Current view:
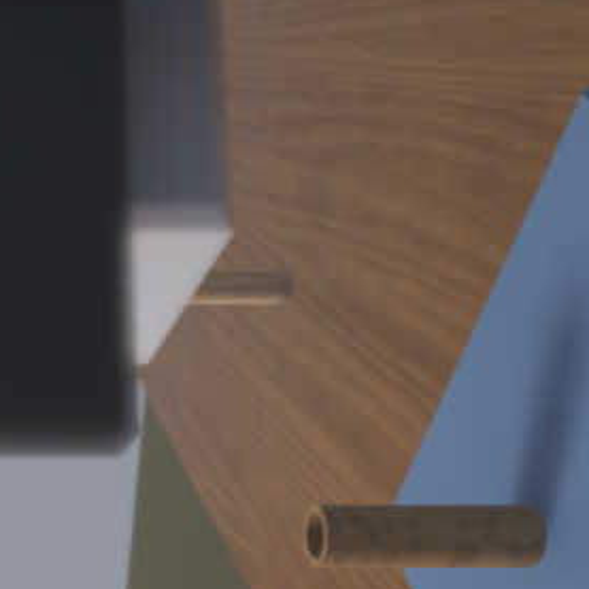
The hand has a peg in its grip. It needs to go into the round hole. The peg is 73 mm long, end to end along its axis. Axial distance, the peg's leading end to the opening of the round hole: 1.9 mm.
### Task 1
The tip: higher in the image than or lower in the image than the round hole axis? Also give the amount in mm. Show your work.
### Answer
Tip at [291, 287], round hole at [315, 536]
Gap along the axis ≈ 1.9 mm
Pushed straight in, it lands at [303, 287]
Its miss has a component of 248.4 px up in the image
Scale that way ≈ 6.26 px/mm
Offset = 248.4 / 6.26 = 39.7 mm
Answer: 39.7 mm higher

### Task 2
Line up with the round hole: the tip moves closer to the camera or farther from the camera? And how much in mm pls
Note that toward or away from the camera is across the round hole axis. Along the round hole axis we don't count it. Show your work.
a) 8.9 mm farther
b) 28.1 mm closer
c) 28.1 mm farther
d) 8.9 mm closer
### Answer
Tip at [291, 287], round hole at [315, 536]
Gap along the axis ≈ 1.9 mm
Pushed straight in, it lands at [303, 287]
Its miss has a component of 21.1 px farther from the camera
Scale that way ≈ 2.37 px/mm
Offset = 21.1 / 2.37 = 8.9 mm
Answer: d

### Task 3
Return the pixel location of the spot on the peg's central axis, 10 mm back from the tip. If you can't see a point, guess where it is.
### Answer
[230, 287]

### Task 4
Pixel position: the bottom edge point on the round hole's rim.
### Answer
[314, 558]

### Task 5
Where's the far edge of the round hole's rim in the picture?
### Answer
[306, 533]

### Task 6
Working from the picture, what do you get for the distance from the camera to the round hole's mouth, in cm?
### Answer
15.4 cm

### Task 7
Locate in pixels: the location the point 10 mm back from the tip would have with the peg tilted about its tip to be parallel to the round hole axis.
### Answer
[230, 287]

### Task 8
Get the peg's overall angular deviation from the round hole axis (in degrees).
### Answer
0
